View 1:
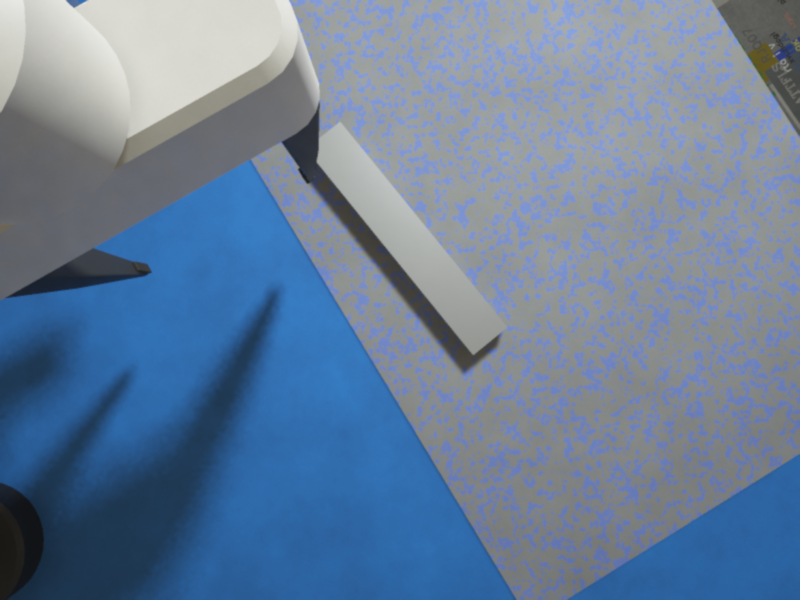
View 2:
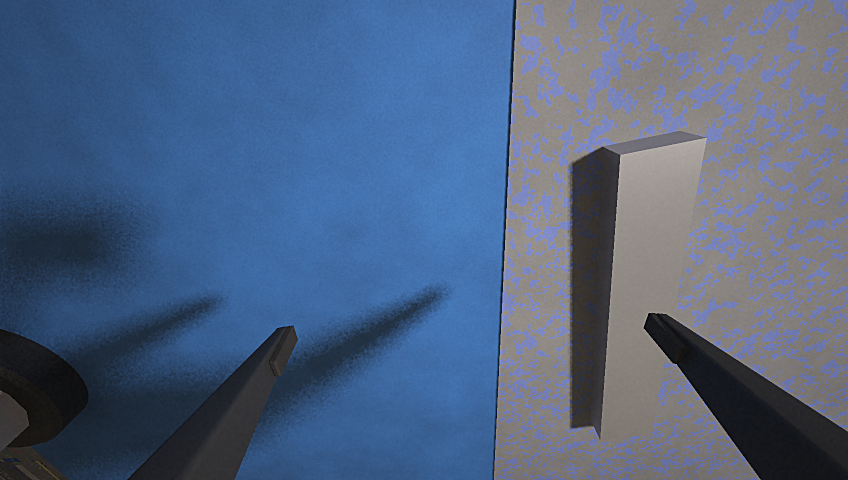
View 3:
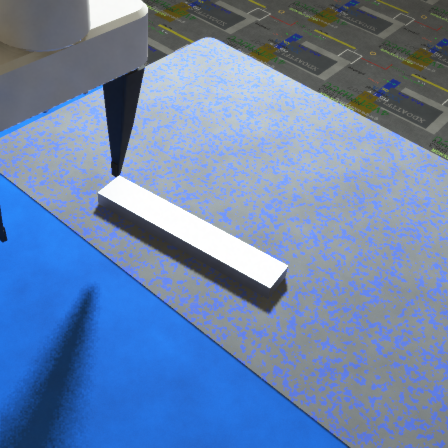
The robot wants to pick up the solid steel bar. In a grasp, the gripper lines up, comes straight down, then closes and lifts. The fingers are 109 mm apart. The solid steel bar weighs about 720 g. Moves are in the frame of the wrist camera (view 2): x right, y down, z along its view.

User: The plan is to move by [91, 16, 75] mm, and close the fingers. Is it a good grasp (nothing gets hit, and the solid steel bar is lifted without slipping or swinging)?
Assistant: Yes.
